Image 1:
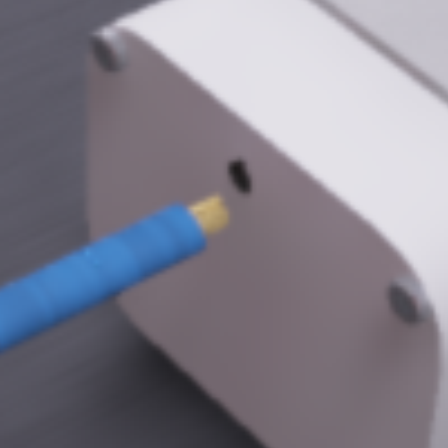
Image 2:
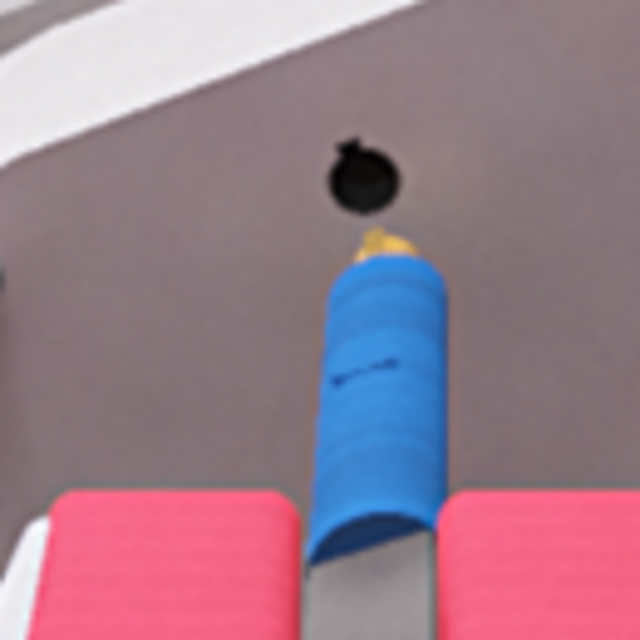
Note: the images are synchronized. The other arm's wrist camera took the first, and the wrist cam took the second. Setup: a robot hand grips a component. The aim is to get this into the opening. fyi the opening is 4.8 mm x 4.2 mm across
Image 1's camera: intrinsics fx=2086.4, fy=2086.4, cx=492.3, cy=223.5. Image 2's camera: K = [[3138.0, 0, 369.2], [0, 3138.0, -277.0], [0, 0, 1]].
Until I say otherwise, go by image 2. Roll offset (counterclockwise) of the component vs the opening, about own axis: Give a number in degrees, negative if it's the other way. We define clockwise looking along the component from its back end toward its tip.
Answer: -2
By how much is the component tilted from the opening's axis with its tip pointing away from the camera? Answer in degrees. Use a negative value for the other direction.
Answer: 0
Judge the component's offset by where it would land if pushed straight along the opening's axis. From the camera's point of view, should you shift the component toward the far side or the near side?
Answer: The near side
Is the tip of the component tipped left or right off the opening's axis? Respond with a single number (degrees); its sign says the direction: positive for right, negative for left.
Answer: +1
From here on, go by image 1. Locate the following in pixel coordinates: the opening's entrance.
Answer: [240, 177]
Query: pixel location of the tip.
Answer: [219, 212]
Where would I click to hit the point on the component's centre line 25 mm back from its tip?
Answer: [39, 301]
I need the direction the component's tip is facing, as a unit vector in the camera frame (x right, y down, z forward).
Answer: [0.72, -0.40, 0.56]
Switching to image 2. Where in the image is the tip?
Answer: [388, 265]
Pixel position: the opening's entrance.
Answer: [364, 181]
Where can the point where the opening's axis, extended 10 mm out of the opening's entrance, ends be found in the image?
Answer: [364, 254]
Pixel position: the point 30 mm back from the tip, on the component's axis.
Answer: [378, 534]
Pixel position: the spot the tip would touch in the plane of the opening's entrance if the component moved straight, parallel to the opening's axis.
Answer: [388, 245]
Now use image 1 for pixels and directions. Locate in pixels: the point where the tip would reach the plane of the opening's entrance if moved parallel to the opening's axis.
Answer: [237, 202]
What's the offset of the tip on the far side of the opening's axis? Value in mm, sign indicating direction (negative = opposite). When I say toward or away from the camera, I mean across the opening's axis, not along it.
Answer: +3
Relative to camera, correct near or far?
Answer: Near
